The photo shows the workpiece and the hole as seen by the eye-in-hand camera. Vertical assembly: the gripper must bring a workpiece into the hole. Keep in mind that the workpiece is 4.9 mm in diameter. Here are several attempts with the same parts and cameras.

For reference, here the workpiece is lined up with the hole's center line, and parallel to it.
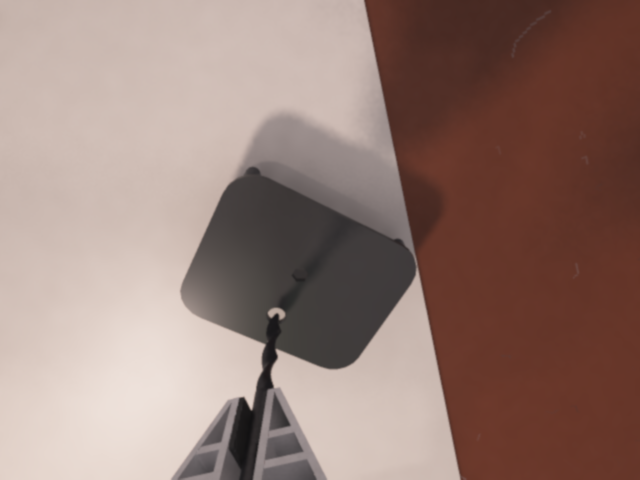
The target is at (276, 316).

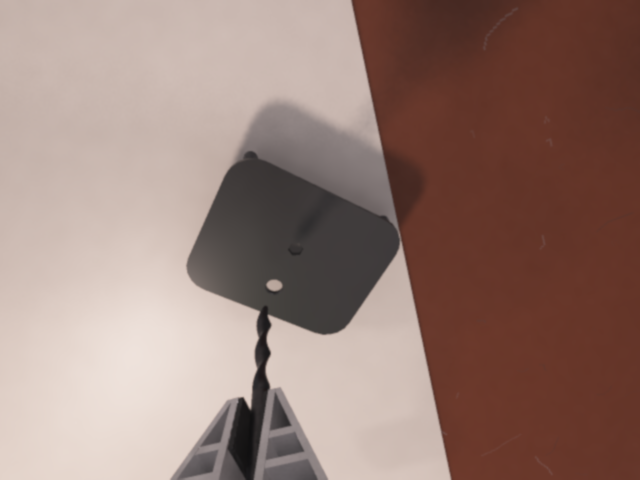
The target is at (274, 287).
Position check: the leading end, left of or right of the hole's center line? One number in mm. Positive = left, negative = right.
2
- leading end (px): (264, 311)

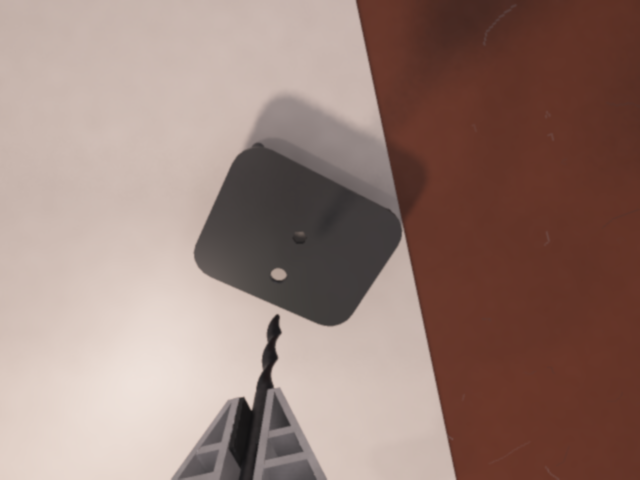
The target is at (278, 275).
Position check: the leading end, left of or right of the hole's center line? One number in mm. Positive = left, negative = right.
-2
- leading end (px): (276, 319)

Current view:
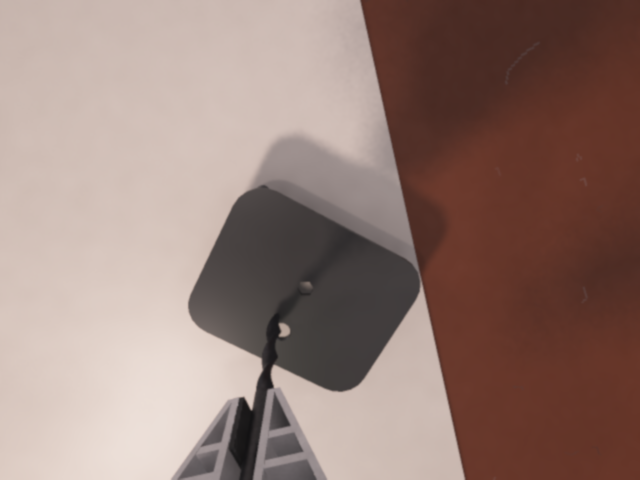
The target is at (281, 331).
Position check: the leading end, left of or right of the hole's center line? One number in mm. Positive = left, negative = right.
3
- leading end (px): (275, 318)

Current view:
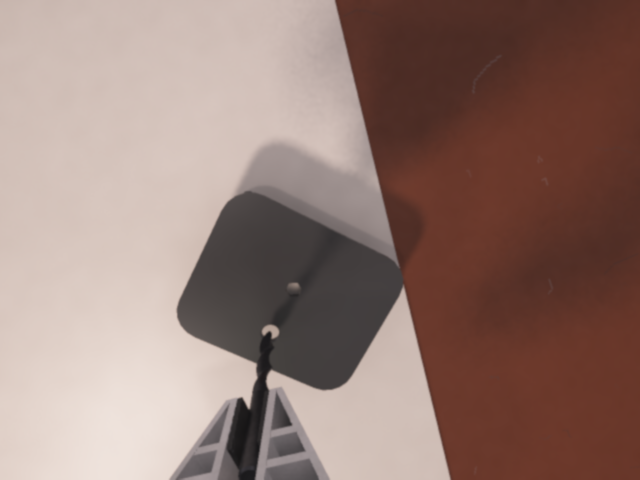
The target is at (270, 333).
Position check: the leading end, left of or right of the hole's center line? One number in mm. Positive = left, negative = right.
0
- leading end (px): (268, 337)

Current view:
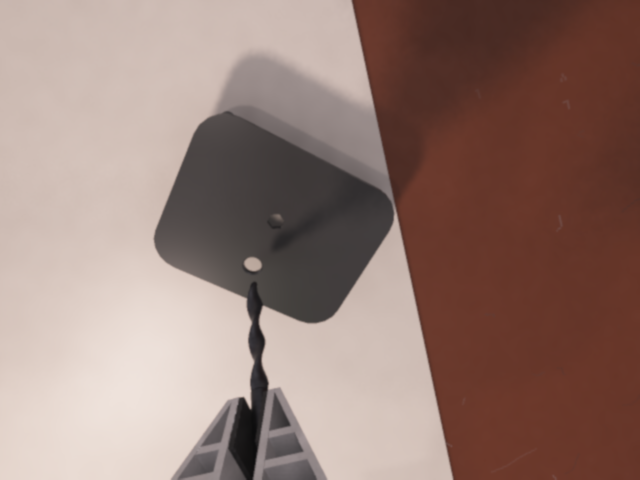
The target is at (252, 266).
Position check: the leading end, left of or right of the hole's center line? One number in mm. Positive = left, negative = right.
-2
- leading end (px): (253, 286)

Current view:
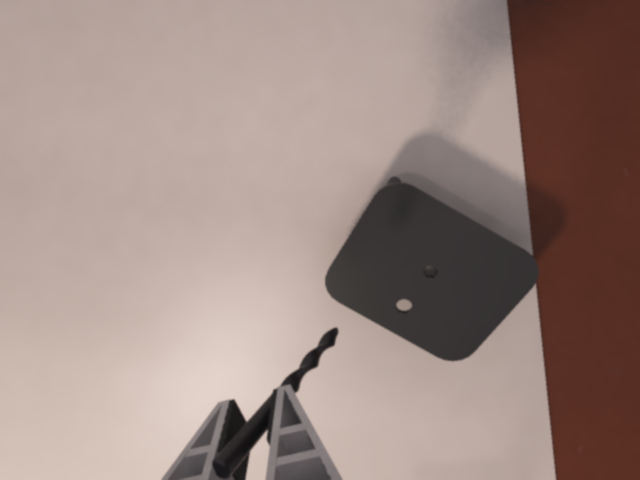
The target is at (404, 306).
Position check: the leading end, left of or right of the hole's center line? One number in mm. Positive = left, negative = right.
23
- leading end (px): (334, 333)

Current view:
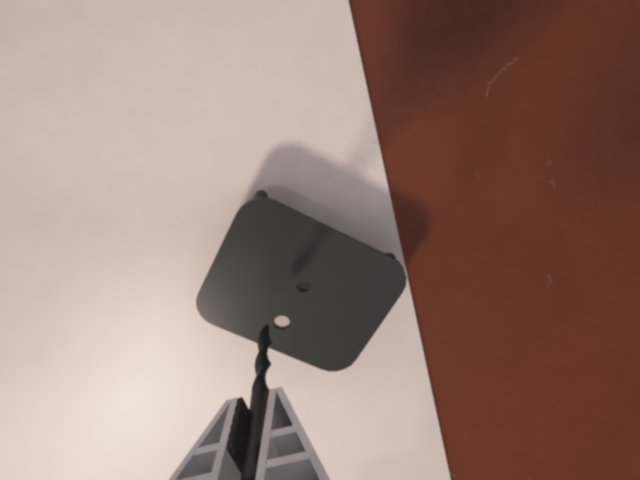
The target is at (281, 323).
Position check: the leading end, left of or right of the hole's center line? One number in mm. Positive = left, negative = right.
5
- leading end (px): (266, 330)
